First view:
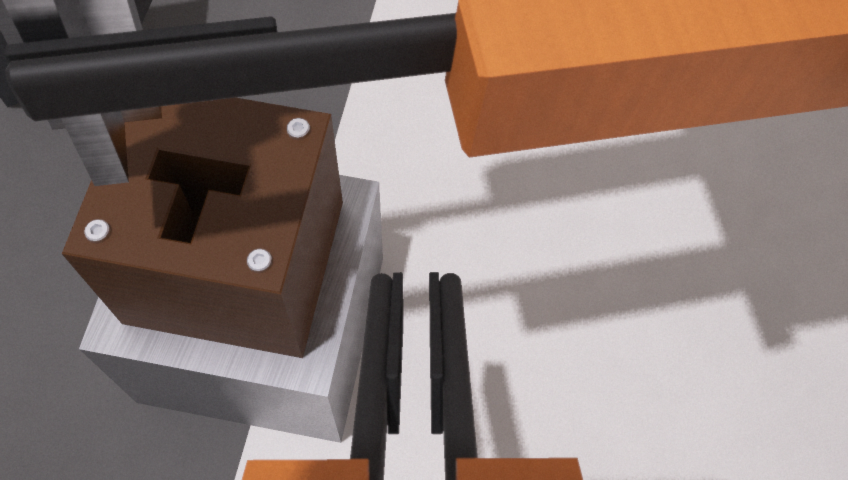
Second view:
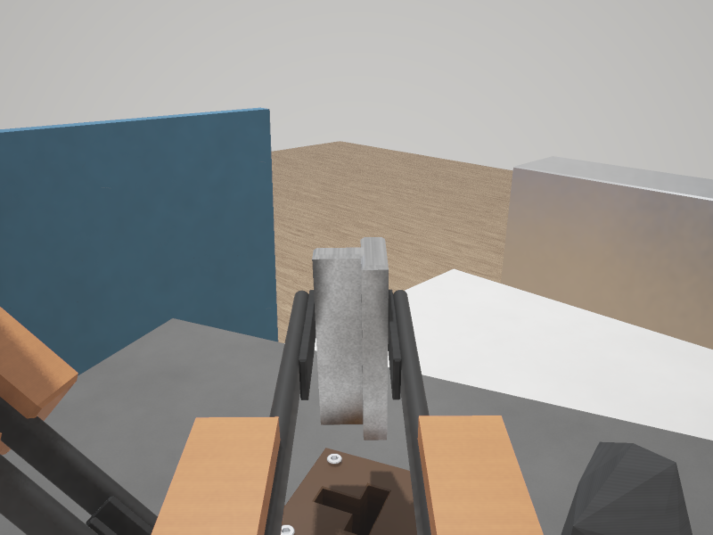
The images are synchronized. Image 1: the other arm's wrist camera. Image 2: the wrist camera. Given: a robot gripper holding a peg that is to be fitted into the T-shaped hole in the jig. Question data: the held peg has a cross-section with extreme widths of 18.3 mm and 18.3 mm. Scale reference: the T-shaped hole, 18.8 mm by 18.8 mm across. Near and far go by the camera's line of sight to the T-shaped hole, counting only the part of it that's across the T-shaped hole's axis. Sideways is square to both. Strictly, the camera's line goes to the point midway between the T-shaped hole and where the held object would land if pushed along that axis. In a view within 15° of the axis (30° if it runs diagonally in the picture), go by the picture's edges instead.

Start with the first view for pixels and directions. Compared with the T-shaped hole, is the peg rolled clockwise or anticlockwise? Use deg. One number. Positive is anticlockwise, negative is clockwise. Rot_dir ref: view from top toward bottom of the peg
22
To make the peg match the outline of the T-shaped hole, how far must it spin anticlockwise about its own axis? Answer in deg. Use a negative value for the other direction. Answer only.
-22
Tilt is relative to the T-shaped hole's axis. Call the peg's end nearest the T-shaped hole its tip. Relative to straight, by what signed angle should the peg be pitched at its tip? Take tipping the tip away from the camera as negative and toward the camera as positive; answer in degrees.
+3°
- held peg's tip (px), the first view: (109, 140)
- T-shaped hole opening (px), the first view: (189, 197)
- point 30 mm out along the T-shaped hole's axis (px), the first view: (149, 111)
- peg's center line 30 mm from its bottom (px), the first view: (64, 31)
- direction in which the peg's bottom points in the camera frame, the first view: [-0.11, 0.41, 0.90]
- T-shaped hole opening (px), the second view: (348, 503)
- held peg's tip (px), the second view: (353, 420)
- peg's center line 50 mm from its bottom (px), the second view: (349, 262)
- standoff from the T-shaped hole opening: 22 mm
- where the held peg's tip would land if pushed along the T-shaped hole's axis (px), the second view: (352, 481)
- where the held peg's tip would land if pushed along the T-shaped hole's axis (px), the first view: (143, 199)
